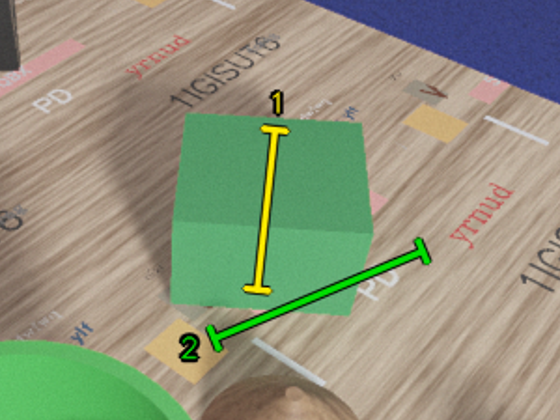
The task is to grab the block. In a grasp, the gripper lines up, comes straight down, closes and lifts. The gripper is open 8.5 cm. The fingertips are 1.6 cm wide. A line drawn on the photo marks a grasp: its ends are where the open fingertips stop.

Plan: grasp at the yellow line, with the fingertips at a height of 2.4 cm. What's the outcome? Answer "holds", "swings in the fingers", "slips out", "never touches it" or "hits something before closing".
holds
